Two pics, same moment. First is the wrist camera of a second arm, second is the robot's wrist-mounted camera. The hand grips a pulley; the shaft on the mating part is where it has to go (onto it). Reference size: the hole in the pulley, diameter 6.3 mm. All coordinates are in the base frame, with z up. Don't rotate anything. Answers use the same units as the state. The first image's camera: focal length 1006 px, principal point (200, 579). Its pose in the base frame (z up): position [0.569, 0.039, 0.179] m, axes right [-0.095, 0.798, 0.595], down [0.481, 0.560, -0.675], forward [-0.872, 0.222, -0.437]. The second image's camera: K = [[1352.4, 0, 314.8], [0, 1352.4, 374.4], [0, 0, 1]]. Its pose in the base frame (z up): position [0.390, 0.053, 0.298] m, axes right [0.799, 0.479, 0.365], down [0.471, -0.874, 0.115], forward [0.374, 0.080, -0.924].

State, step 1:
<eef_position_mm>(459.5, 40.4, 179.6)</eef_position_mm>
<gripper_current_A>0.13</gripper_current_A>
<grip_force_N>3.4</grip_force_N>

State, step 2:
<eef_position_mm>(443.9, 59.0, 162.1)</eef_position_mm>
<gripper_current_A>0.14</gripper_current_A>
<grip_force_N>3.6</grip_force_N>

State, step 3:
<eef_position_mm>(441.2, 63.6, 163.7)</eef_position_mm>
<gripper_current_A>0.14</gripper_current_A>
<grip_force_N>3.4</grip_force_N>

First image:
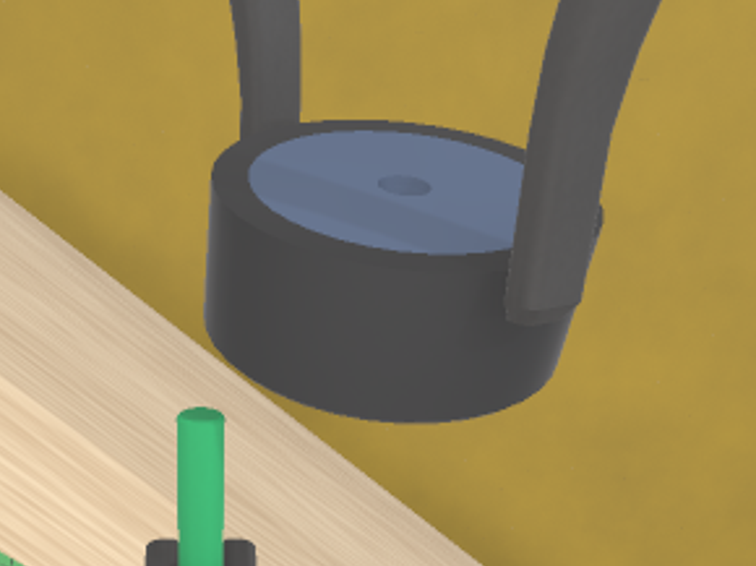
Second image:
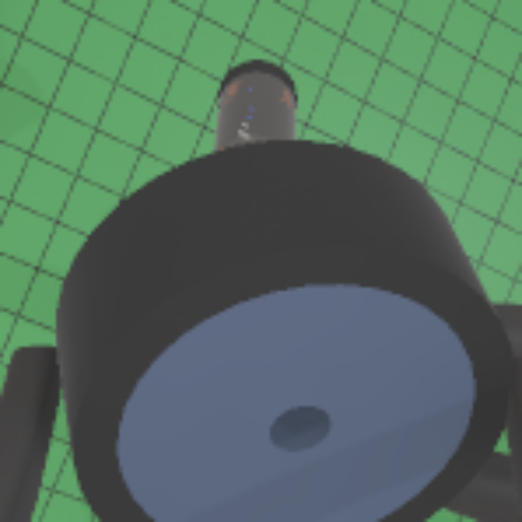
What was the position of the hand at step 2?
(443.9, 59.0, 162.1)

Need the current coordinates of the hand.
(441.2, 63.6, 163.7)

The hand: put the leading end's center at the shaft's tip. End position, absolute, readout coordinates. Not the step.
(452.9, 50.9, 144.1)
